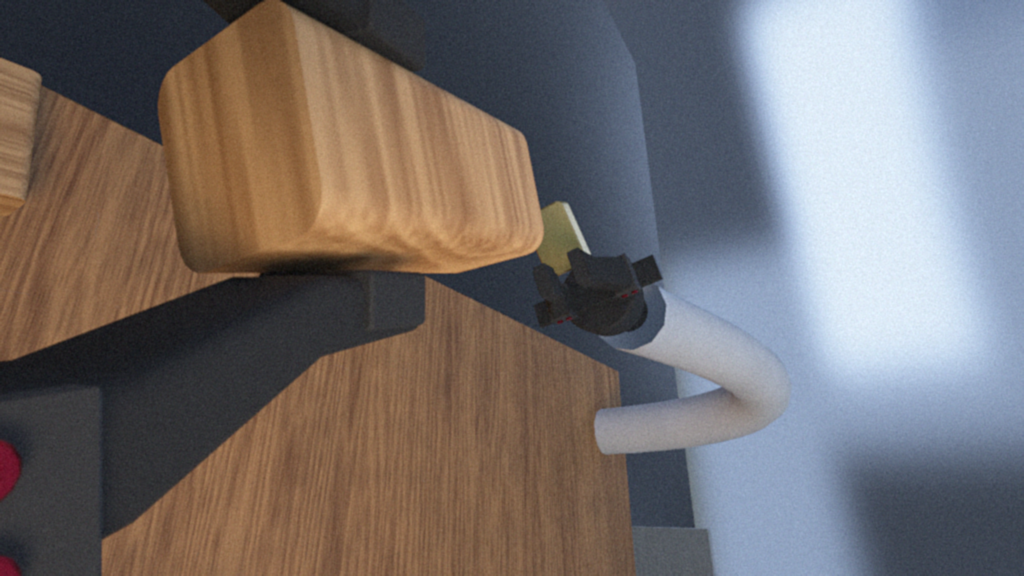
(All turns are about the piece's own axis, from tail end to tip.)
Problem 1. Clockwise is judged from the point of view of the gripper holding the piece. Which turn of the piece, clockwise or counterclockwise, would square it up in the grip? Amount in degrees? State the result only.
clockwise, 12 deg
